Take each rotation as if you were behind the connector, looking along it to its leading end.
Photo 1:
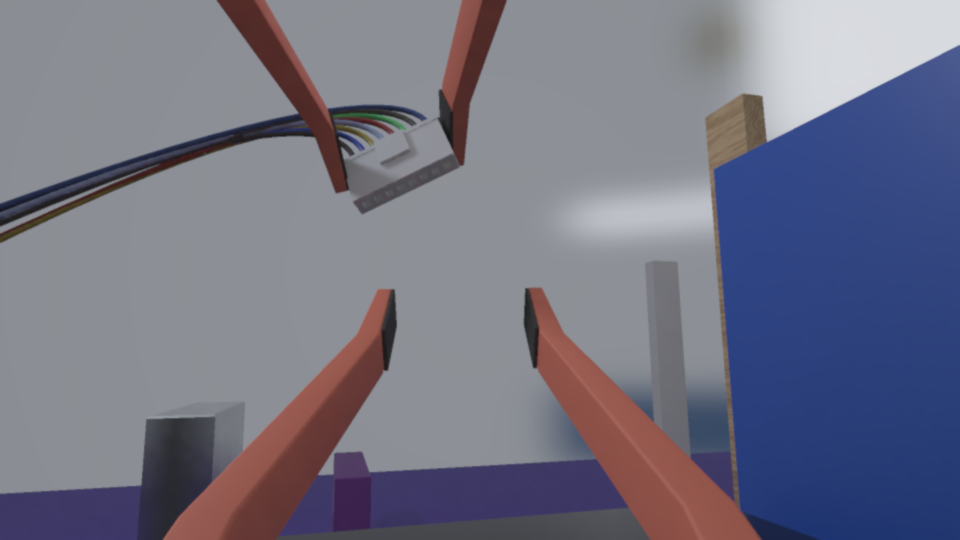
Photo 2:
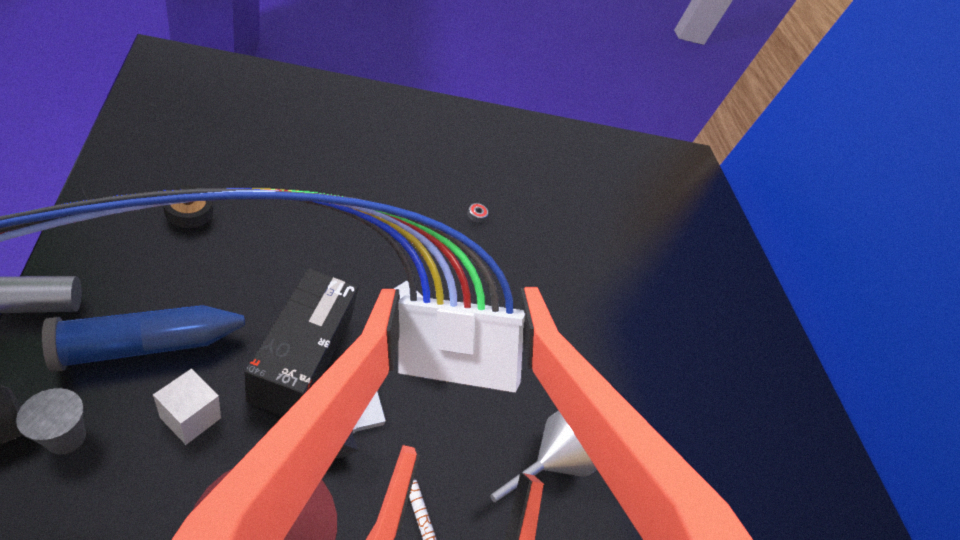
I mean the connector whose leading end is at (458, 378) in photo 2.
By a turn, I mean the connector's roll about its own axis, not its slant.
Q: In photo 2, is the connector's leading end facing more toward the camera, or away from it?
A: away

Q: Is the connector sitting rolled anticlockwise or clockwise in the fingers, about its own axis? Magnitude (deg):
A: 18 deg clockwise

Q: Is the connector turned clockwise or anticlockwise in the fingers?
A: clockwise
